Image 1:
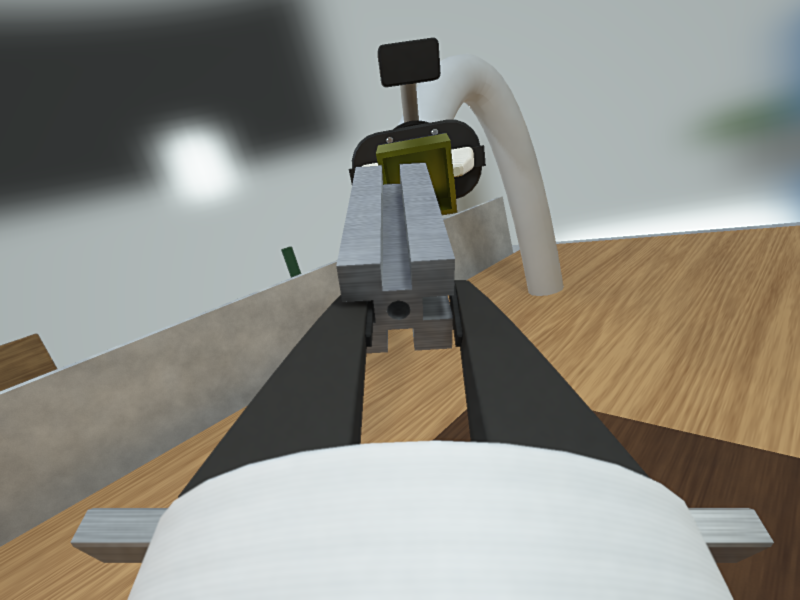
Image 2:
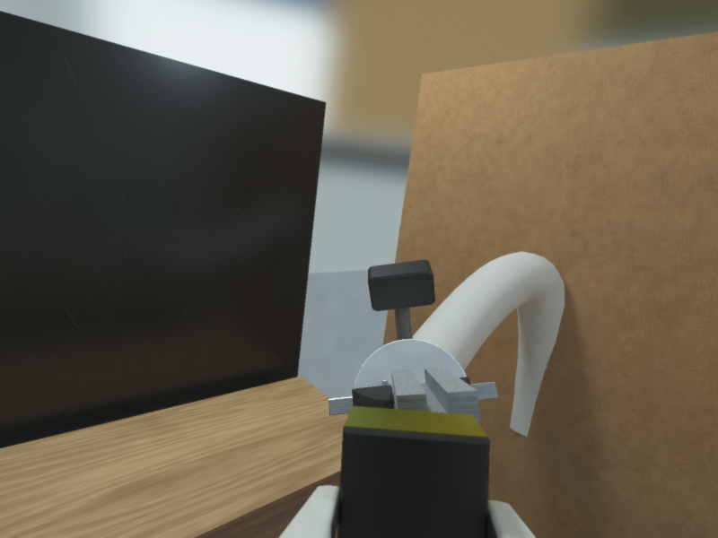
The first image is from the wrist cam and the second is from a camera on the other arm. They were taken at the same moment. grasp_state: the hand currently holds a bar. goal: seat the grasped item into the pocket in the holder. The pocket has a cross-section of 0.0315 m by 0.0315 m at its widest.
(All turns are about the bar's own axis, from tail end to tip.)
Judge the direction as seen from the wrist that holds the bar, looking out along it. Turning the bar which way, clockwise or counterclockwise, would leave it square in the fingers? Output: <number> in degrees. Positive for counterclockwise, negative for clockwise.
-3
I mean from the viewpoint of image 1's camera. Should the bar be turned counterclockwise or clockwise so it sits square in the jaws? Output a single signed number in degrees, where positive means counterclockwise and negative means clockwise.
-3
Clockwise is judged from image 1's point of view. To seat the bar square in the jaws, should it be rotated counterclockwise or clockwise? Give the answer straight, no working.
Clockwise
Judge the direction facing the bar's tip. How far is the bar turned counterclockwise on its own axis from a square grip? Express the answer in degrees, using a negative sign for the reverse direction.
-3
